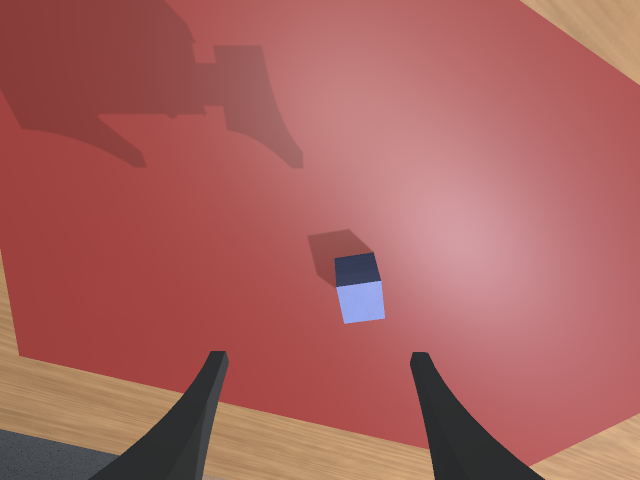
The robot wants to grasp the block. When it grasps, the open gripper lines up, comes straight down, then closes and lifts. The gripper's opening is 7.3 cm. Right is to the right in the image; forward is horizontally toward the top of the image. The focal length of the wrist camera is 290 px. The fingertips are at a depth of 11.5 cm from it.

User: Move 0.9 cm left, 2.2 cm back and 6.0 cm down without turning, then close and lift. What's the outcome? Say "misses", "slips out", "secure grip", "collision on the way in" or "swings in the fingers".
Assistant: collision on the way in

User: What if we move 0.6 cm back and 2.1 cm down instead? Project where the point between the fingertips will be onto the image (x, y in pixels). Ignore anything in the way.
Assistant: (319, 324)

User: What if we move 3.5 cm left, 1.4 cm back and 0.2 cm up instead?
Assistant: (235, 382)
